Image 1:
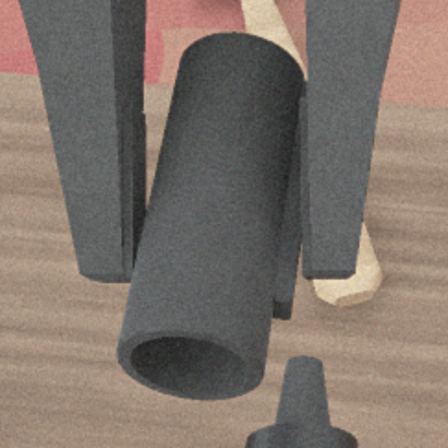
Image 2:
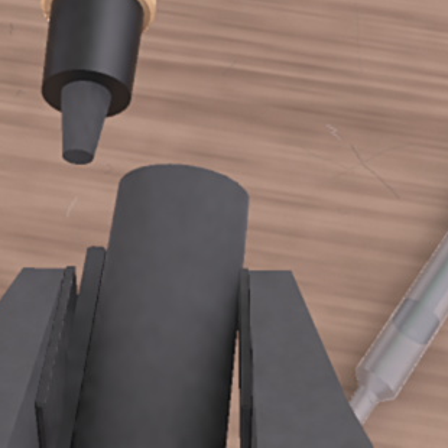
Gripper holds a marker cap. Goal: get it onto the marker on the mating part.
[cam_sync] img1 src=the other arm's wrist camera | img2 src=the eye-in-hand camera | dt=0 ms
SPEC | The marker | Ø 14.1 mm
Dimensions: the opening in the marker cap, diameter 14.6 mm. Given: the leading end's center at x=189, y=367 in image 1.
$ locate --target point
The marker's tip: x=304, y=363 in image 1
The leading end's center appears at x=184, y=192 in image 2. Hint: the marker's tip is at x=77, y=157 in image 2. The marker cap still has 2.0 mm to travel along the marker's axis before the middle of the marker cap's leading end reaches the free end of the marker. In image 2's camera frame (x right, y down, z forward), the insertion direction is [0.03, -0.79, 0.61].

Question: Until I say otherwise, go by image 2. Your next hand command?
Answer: Swing the marker cap's back end 4 degrees right and 4 degrees towards the camera, pivoting on its leading end. Shift the marker cap 14.8 mm left and 3.7 mm towards the camera. Then guide it straight on.
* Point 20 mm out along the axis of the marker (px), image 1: x=309, y=217
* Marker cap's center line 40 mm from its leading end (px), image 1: x=235, y=114
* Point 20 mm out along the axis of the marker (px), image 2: x=58, y=301
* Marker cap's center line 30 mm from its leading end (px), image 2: x=152, y=422
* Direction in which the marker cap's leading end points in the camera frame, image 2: [0.10, -0.83, 0.55]
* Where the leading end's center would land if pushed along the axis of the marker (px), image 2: x=184, y=179
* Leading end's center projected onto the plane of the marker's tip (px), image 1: x=188, y=382

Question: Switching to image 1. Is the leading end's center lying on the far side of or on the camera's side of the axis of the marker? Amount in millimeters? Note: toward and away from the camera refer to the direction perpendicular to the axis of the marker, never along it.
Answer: Far side, 7.0 mm

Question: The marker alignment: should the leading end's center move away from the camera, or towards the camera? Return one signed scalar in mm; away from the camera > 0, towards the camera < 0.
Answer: -7.0
